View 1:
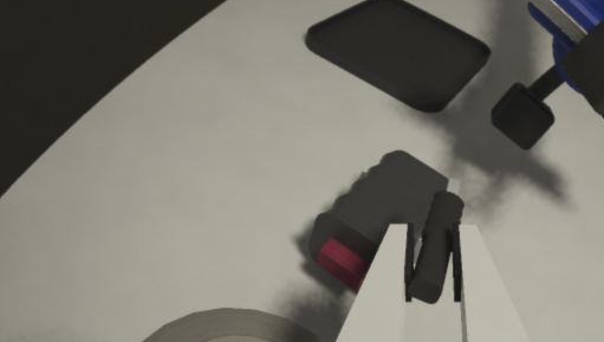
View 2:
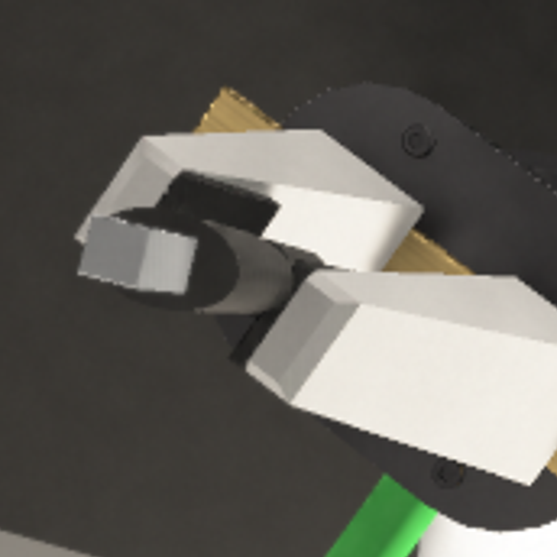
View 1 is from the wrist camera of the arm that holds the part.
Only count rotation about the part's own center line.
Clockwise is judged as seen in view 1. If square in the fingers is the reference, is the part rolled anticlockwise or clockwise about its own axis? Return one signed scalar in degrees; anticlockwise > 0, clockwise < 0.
-22
